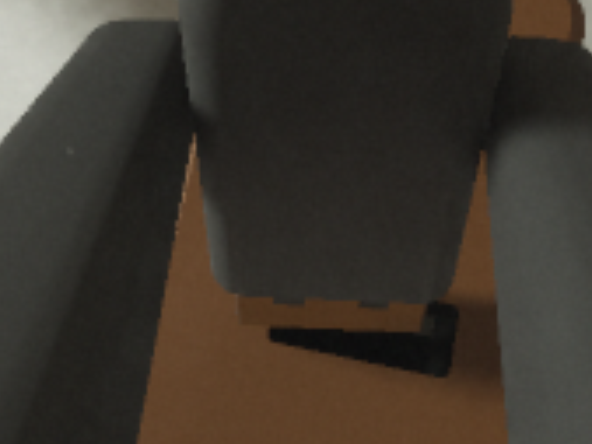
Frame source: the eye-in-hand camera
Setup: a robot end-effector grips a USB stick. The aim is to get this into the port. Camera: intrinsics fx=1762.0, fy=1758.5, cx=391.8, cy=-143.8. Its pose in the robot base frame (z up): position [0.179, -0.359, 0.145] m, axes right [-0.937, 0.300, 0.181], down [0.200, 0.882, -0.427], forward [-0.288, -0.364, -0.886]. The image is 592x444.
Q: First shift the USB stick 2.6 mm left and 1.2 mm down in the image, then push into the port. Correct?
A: Not yet. That move goes the wrong way. Tilt the USB stick's top 8° right and 7° down in the image, pivoting on its tip. Twist it 7° clockwise, as seen from its top. Shift the USB stick 2.6 mm right and 1.2 mm down in the image. Then push it straight in.
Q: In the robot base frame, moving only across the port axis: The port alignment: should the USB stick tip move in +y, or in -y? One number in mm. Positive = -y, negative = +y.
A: -1.9
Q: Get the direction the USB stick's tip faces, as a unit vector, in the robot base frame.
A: [-0.09, 0.15, -0.98]
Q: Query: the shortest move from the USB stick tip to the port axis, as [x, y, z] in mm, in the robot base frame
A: [-2.1, 1.9, 0.0]
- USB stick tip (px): (331, 296)
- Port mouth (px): (364, 323)
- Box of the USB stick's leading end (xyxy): [237, 259, 423, 334]
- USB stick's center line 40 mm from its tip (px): (344, 17)
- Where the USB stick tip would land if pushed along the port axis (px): (325, 304)
